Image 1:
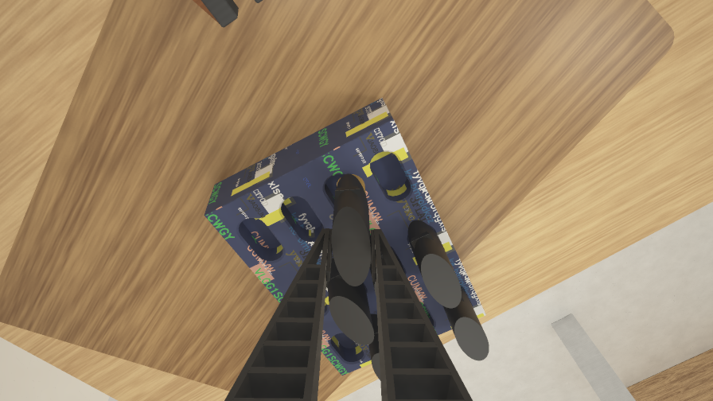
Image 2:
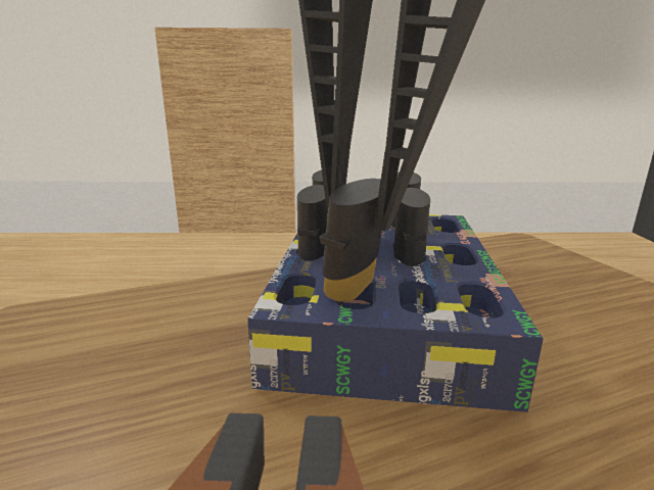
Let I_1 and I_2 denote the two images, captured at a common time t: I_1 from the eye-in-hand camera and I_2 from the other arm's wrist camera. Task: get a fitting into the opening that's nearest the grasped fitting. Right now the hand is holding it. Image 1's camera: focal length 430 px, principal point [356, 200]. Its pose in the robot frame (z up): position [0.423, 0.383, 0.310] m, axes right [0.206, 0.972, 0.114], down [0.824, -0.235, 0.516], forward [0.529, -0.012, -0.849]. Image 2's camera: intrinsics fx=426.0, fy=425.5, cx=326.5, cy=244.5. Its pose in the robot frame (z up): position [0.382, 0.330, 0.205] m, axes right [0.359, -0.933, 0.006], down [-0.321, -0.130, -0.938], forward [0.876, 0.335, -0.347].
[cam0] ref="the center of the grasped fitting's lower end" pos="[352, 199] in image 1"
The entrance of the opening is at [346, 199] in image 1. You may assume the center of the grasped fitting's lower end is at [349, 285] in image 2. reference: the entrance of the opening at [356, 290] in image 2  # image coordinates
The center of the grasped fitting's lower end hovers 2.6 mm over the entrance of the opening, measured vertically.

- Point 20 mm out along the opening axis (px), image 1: [350, 222]
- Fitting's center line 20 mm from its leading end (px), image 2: [354, 241]
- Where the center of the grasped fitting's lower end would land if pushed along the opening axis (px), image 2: [348, 290]
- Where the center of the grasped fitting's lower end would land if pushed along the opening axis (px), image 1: [351, 196]
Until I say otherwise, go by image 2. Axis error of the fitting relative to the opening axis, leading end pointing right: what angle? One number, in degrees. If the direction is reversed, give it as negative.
-5
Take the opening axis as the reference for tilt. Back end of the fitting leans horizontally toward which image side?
Right
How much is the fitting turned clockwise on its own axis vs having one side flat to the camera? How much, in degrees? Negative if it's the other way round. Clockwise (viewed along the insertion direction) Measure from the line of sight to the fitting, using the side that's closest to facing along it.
22
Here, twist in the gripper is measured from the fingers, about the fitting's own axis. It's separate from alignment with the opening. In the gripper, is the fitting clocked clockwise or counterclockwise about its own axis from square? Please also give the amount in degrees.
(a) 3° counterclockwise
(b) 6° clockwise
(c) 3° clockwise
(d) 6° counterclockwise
d
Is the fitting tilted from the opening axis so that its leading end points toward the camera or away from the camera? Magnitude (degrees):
4° away
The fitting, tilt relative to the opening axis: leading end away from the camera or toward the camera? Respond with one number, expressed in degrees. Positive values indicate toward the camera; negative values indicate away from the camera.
-4
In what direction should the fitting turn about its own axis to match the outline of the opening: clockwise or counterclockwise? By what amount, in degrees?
22° counterclockwise
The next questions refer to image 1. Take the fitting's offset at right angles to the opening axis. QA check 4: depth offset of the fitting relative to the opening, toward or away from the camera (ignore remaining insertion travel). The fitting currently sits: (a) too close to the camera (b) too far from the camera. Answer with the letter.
a
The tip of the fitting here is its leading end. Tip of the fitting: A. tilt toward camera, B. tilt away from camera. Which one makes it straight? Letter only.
A
